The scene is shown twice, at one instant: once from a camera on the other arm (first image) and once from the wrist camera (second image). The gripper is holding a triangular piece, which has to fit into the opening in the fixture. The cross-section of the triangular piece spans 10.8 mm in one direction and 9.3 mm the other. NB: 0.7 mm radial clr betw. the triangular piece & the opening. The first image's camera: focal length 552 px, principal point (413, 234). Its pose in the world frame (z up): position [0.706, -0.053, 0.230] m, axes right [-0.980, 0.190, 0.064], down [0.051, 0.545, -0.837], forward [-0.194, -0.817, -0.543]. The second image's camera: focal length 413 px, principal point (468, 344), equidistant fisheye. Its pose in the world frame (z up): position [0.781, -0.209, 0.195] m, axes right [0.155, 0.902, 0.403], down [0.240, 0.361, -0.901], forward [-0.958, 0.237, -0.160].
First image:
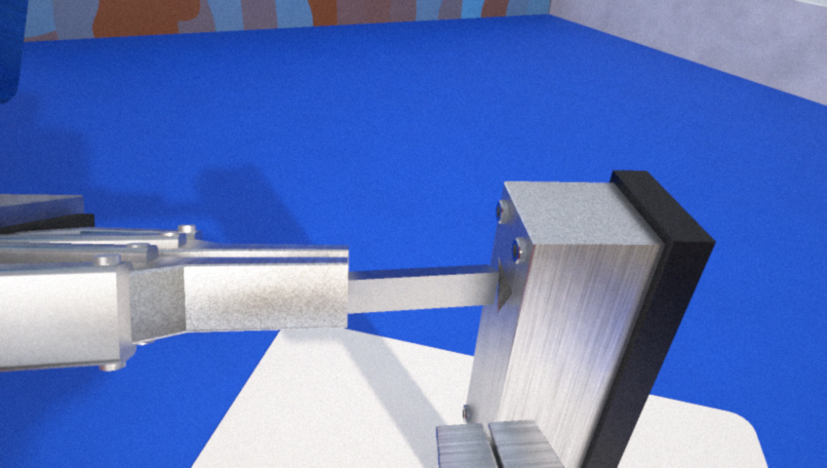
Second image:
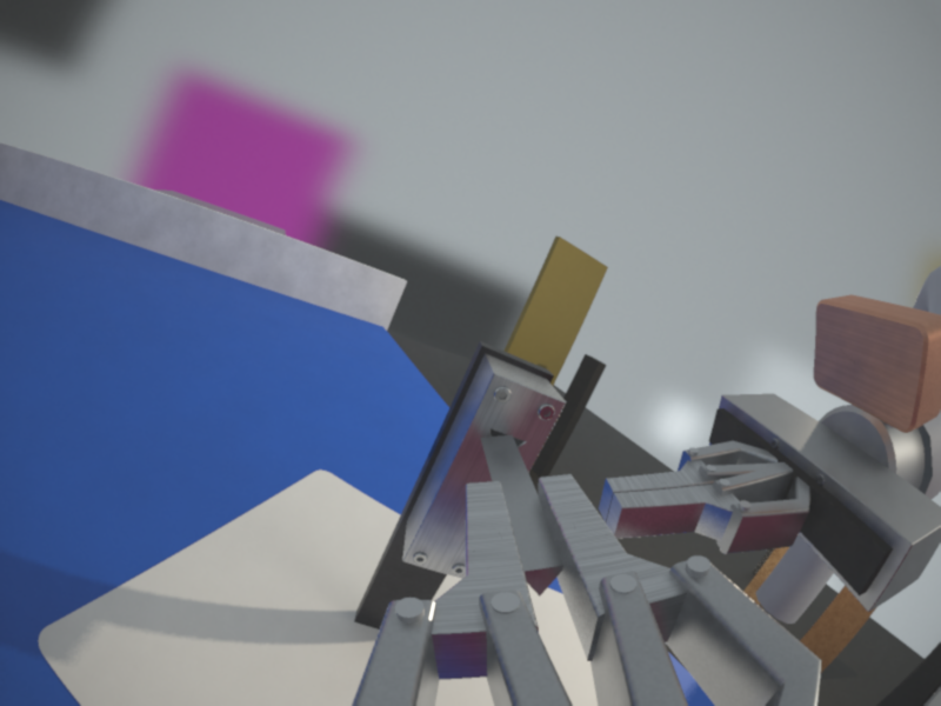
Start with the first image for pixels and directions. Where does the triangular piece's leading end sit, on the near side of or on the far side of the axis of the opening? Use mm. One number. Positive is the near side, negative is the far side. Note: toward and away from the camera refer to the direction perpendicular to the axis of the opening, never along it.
-2.2
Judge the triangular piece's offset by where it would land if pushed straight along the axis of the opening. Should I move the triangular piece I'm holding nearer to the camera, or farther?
I should move it nearer.
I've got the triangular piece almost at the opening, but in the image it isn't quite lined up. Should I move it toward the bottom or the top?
bottom
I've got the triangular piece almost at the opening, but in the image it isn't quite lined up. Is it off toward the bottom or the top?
top
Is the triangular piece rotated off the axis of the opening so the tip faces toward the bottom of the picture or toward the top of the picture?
Up
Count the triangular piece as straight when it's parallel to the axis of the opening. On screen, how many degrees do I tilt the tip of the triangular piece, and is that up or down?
3°, down
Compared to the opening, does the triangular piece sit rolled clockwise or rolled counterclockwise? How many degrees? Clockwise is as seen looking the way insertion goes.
26° counterclockwise
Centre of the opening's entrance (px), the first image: (502, 287)
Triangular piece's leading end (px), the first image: (493, 280)
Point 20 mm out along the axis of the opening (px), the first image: (422, 288)
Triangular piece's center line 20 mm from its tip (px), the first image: (414, 284)
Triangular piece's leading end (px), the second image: (496, 444)
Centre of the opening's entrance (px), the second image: (503, 445)
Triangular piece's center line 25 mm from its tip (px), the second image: (509, 484)
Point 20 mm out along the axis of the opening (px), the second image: (512, 473)
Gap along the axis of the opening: 1.7 mm
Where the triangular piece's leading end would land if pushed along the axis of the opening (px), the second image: (495, 442)
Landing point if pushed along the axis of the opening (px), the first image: (500, 280)
